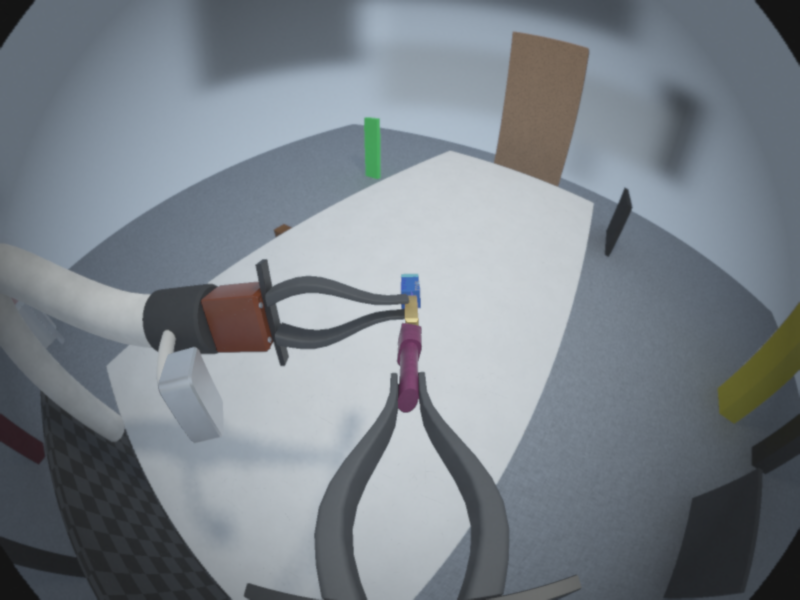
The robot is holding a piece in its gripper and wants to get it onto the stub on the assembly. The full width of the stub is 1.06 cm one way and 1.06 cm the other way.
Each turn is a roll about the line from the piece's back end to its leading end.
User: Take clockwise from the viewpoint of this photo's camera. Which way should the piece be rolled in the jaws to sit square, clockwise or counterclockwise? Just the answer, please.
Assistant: Counterclockwise
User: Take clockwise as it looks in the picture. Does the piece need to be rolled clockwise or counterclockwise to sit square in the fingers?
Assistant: Counterclockwise
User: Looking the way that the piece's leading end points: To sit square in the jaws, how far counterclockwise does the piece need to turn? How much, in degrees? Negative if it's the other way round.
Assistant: 13
